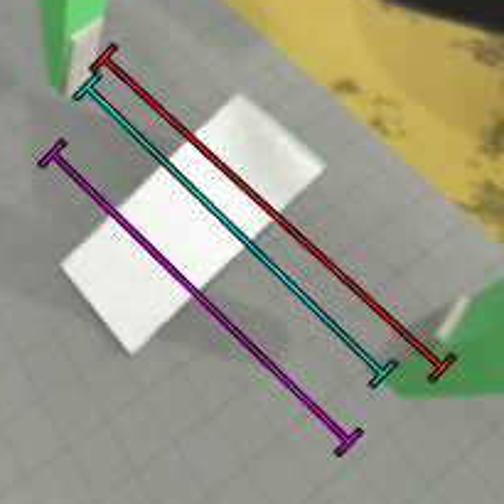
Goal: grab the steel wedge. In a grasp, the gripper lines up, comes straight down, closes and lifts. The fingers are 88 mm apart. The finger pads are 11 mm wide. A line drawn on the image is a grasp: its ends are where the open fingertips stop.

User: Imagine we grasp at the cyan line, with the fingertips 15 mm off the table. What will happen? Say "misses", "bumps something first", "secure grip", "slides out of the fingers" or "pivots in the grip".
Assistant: secure grip
